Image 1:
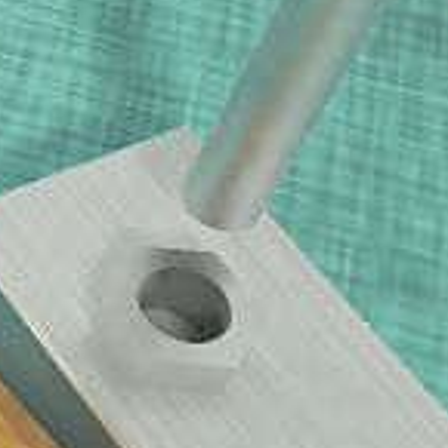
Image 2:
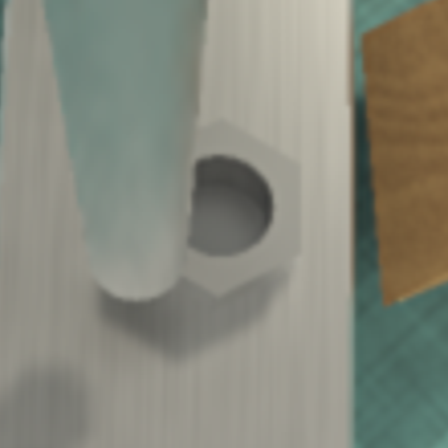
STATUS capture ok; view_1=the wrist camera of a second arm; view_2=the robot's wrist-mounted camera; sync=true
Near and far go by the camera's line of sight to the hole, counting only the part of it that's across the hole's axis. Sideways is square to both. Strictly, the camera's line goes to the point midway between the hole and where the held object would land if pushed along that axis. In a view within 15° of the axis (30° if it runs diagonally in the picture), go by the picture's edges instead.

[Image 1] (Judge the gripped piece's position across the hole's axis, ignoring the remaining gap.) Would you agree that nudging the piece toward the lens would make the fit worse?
No
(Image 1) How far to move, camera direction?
15.5 mm toward the camera.
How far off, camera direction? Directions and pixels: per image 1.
15.5 mm too far from the camera.
